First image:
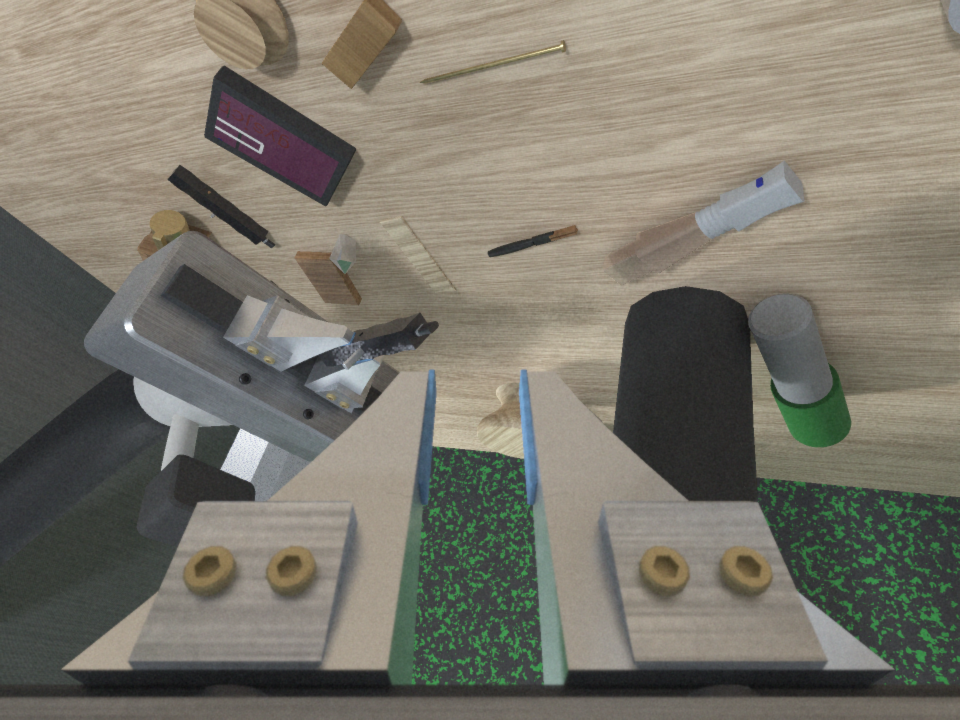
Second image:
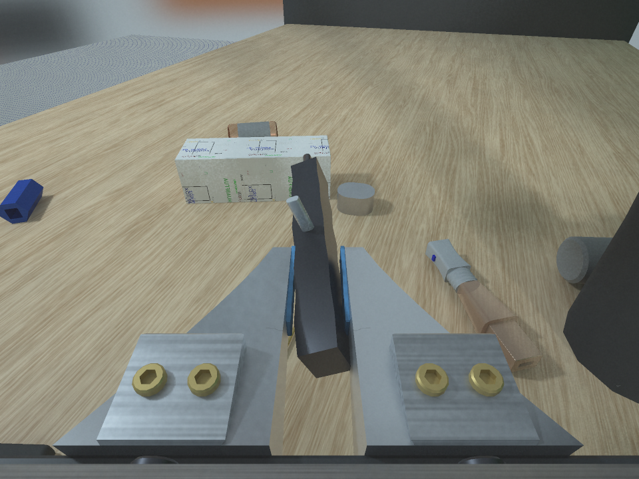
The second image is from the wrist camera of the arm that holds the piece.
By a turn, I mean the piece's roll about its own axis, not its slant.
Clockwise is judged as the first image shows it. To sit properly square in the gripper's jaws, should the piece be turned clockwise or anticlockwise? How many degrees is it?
anticlockwise, 20 degrees
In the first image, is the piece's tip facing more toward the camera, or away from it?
toward
